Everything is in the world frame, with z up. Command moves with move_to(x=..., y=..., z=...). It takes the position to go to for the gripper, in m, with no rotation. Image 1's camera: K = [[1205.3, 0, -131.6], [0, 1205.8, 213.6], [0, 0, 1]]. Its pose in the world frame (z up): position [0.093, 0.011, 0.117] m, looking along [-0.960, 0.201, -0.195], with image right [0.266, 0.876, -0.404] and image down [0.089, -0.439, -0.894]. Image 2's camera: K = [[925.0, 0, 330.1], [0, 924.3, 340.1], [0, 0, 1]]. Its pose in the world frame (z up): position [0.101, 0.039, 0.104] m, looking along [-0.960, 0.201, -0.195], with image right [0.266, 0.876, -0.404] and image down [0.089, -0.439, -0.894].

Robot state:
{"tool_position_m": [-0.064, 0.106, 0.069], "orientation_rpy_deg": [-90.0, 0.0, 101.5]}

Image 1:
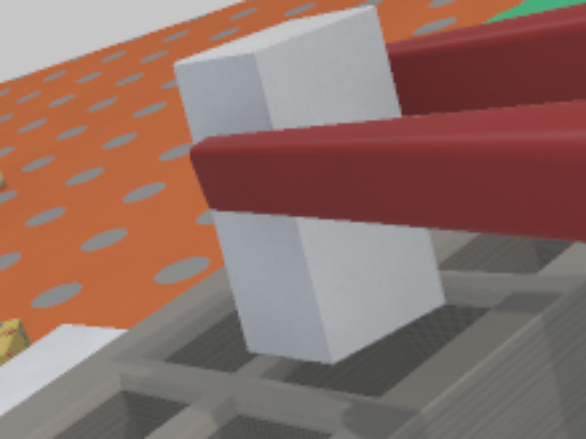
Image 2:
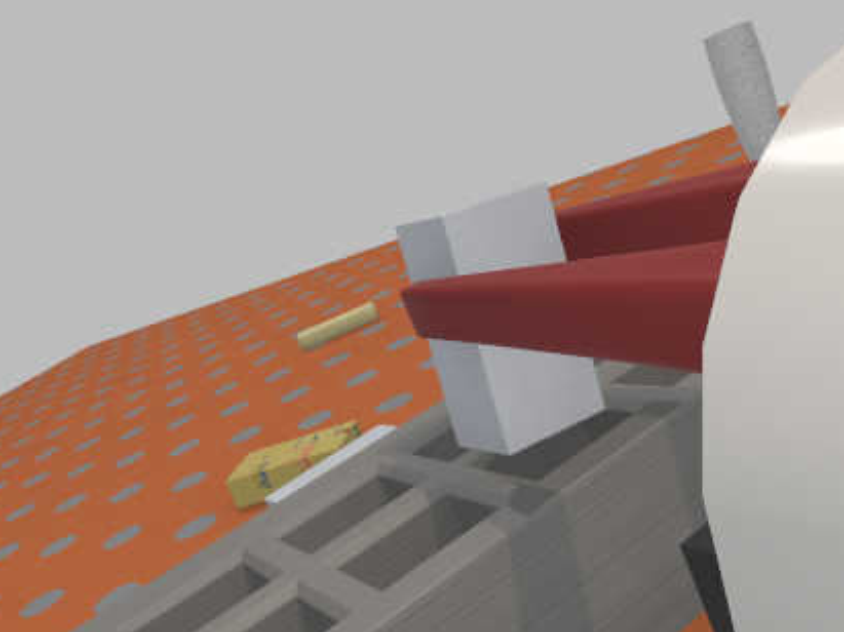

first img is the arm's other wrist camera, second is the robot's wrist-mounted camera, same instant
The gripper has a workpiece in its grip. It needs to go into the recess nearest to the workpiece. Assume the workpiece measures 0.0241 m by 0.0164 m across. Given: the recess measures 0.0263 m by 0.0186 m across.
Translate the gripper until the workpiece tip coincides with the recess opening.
move_to(x=-0.060, y=0.109, z=0.067)
